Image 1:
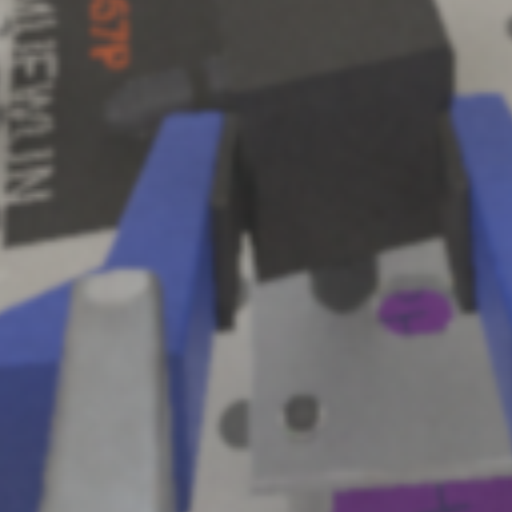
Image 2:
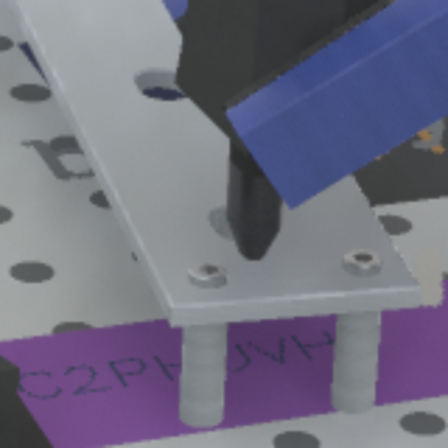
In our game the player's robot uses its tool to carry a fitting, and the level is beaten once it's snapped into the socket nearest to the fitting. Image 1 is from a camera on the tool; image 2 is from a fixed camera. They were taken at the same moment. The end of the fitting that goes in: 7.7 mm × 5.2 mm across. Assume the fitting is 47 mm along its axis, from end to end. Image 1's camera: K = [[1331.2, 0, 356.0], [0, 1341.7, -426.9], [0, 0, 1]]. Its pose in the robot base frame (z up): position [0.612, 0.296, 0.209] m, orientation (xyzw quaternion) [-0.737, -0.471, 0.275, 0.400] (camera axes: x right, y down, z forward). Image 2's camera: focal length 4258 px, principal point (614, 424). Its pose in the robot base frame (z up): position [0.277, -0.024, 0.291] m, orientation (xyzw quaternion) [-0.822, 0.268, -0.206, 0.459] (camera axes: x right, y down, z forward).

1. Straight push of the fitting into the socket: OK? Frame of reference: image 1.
Not yet. Roll the fitting 10 deg clockwise, as seen from its back end. Move the fitting 8 mm right. Then push it straight in.
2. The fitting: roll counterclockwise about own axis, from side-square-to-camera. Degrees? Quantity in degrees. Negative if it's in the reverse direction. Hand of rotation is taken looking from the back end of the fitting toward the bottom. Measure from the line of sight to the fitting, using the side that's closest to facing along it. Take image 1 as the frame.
10
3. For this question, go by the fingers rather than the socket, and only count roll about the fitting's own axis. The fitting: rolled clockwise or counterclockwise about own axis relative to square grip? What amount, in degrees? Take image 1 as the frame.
10 deg counterclockwise
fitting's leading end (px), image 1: (346, 302)
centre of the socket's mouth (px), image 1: (415, 304)
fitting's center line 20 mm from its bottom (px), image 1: (339, 192)
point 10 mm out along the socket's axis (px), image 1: (415, 251)
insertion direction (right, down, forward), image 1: [0.03, 0.85, 0.53]
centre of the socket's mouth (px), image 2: (240, 223)
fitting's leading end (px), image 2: (251, 253)
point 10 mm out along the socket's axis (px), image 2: (245, 146)
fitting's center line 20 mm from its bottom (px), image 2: (260, 95)
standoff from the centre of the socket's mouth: 0 mm
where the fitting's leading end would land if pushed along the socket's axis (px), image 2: (251, 254)
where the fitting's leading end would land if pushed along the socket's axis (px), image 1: (346, 303)
